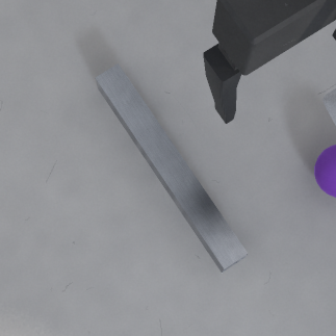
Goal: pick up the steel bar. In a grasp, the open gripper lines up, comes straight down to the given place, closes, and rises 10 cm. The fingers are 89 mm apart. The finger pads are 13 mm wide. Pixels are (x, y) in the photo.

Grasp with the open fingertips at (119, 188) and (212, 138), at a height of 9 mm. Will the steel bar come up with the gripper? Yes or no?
Yes
